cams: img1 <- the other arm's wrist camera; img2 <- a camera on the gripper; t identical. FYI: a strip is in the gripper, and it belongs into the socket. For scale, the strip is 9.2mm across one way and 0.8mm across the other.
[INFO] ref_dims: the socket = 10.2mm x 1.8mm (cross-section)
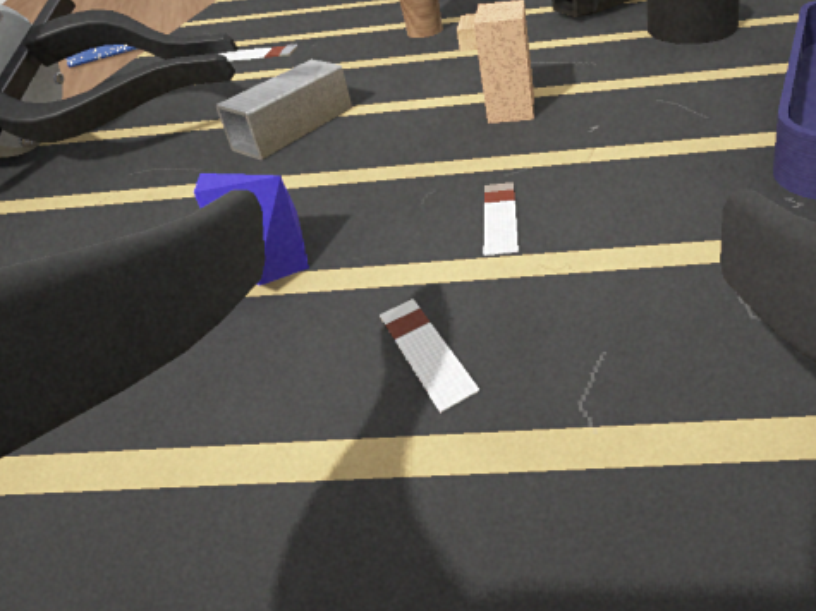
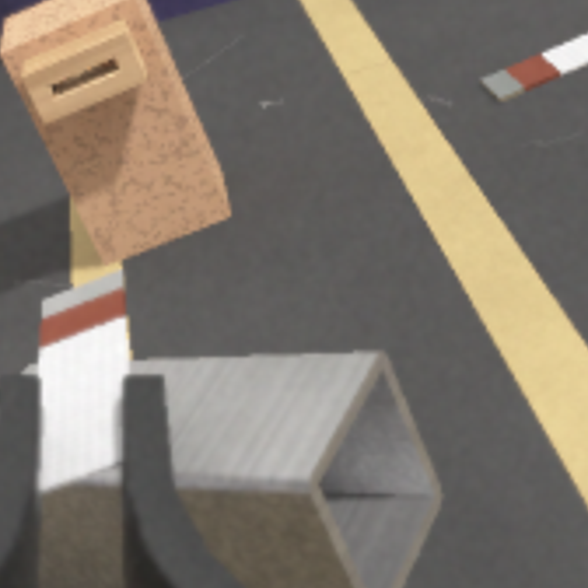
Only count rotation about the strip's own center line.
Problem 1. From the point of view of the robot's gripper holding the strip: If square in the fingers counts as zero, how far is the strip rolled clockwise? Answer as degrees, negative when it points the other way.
-24.1
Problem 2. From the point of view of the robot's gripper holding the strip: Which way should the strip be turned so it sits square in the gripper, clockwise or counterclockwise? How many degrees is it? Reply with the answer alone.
clockwise, 24.1 deg
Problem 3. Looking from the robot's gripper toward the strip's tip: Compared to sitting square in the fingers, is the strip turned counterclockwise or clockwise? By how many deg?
counterclockwise, 24.1 deg
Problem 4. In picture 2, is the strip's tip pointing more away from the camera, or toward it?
away
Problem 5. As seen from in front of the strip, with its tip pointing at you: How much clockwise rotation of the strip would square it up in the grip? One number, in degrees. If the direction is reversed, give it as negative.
-24.1
